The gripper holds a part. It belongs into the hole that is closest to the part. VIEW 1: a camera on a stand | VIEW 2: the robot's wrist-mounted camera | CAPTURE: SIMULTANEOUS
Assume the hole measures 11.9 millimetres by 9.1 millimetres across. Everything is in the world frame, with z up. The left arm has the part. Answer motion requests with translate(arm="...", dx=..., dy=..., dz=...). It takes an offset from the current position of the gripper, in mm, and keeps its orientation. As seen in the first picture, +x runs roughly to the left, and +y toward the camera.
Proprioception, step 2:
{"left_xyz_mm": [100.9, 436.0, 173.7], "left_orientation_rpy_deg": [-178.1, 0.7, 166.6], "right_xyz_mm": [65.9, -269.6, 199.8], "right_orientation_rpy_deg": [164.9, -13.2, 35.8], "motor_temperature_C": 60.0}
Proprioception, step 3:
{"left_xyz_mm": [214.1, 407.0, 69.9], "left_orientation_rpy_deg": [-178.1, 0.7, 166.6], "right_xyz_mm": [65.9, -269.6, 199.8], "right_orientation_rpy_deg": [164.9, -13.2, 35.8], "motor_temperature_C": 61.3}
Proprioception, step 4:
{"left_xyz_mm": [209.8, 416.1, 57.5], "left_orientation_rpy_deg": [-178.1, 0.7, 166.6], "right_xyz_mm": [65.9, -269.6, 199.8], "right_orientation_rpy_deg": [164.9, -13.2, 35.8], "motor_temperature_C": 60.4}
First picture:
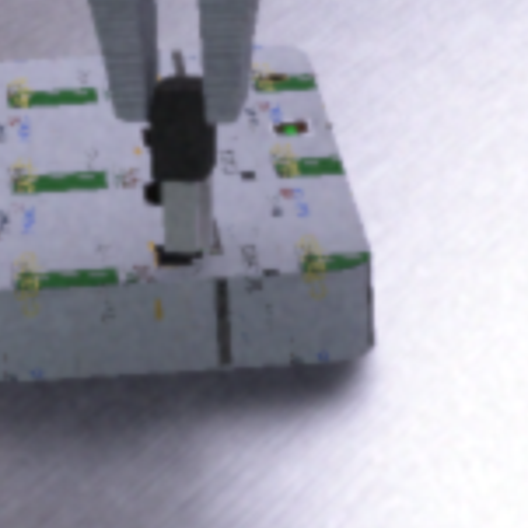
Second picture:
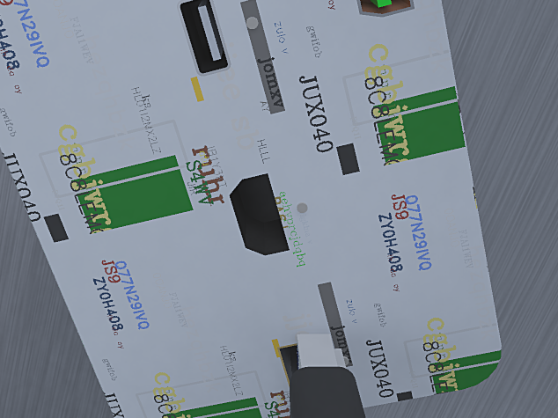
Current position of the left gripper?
[209.8, 416.1, 57.5]
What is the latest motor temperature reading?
60.4 C
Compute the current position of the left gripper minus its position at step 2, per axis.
[108.9, -19.9, -116.2]
